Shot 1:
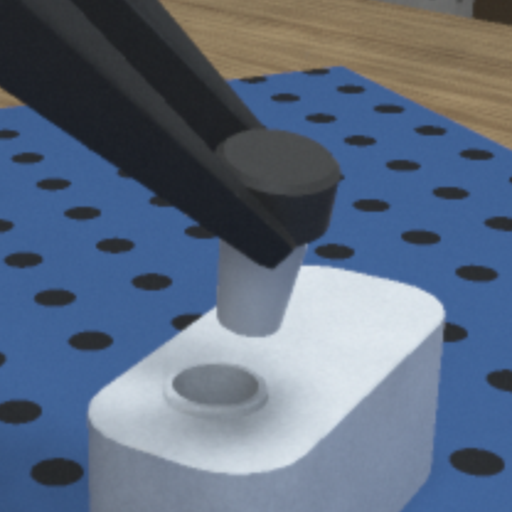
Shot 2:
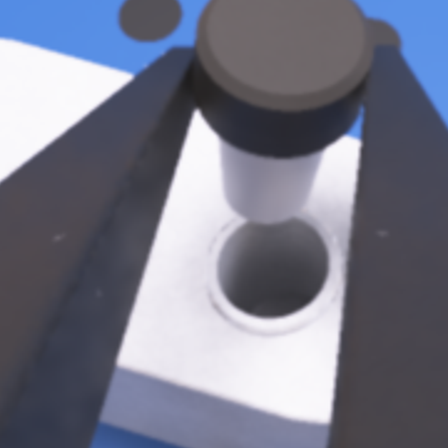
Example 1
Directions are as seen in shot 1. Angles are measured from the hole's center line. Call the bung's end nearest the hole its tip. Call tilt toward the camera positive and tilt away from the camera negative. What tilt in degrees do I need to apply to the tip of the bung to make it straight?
+10°

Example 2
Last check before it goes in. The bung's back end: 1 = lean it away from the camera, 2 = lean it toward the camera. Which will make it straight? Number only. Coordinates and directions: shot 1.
1

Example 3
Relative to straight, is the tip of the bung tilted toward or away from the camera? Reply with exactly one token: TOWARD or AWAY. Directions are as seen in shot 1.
AWAY

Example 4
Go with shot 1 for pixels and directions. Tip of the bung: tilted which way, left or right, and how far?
7° to the left

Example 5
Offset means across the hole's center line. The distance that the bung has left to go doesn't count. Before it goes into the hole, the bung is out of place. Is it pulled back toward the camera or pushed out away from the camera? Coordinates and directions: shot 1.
Pulled back

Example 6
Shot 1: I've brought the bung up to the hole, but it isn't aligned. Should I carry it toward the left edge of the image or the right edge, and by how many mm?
The left edge, 4 mm

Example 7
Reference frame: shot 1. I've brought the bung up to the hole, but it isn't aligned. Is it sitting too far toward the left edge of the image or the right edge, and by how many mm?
The right edge, 4 mm
